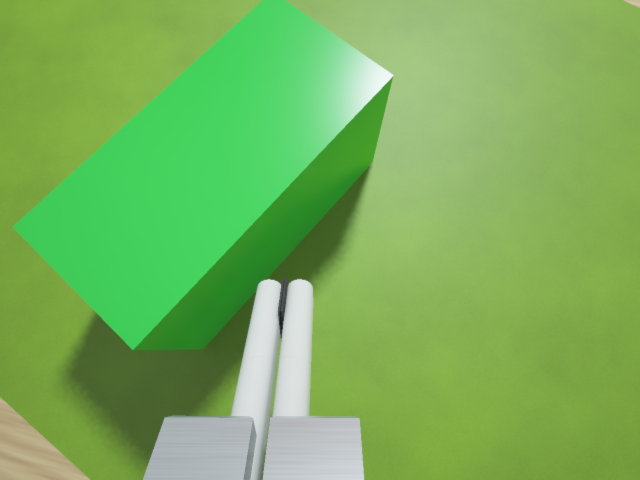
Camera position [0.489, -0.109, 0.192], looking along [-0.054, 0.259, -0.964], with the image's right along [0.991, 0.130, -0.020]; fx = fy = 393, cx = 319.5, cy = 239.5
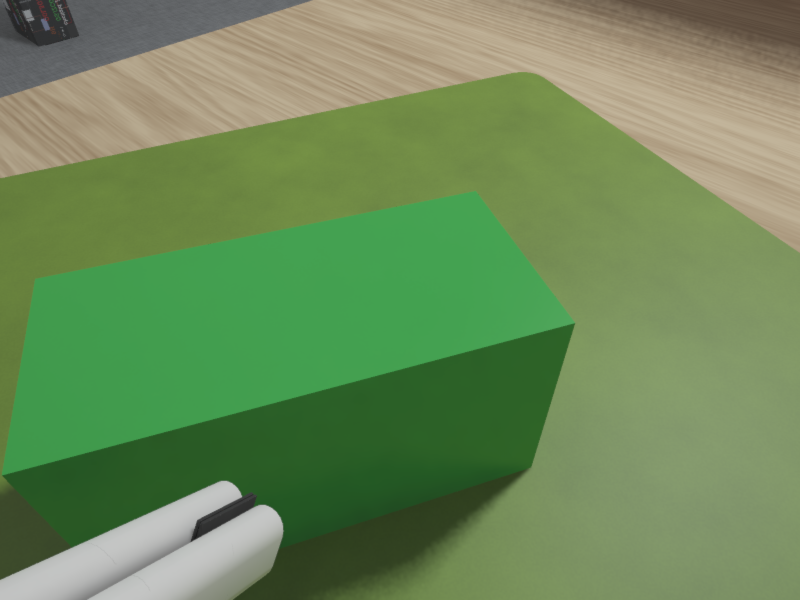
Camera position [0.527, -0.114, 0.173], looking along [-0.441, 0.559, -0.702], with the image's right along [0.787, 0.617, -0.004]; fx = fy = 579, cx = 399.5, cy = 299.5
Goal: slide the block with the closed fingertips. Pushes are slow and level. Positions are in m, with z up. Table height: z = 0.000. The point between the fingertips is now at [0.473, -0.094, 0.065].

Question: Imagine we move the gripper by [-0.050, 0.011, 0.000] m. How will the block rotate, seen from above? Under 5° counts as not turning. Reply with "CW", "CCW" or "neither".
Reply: CW
